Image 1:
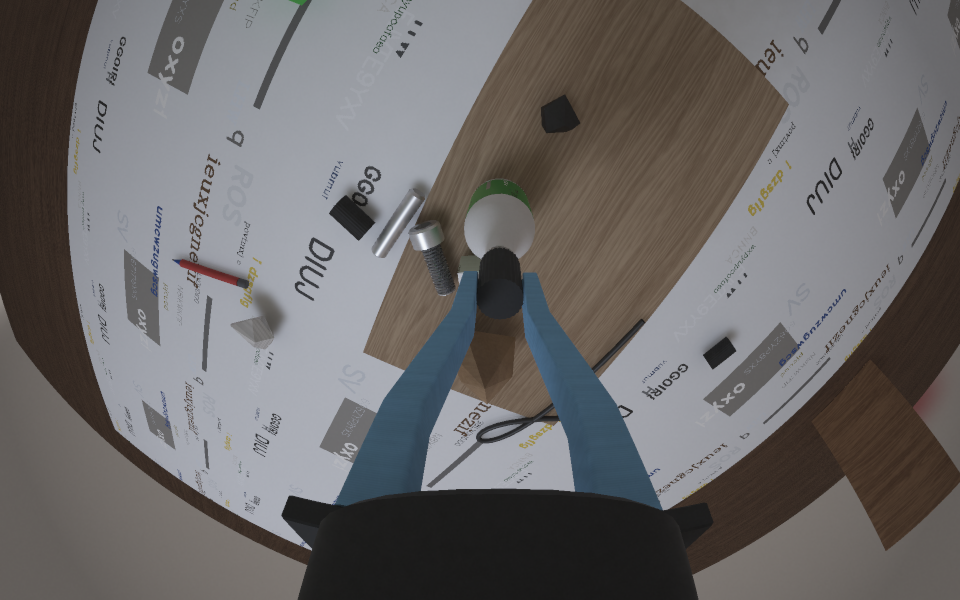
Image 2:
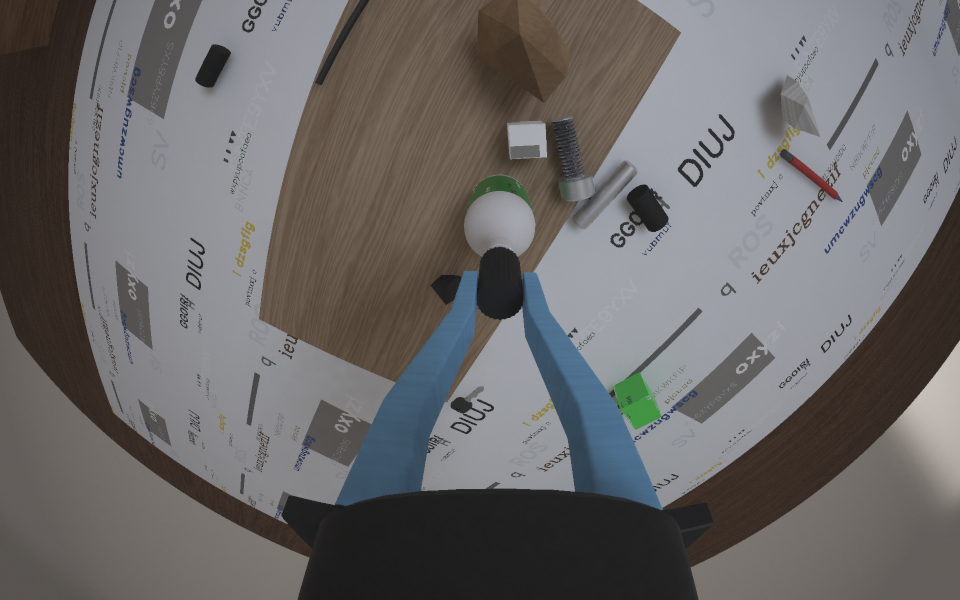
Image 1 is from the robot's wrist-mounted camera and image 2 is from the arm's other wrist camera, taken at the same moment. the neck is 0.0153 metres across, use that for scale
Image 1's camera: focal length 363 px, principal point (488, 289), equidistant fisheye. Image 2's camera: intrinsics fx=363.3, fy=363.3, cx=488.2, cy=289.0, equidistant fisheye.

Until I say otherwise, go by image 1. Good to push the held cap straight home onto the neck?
Yes. It's lined up and straight, so slide it straight on.
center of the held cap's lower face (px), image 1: (499, 266)
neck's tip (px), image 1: (499, 259)
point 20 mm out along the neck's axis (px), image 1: (499, 277)
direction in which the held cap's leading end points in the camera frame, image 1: [0.03, -0.48, 0.88]
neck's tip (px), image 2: (499, 258)
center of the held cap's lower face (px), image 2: (499, 265)
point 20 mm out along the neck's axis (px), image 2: (499, 277)
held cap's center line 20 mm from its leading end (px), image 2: (499, 285)
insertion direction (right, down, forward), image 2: [0.03, -0.50, 0.86]
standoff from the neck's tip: 7.8 mm
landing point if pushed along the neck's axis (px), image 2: (499, 258)
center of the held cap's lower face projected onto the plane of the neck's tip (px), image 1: (499, 259)
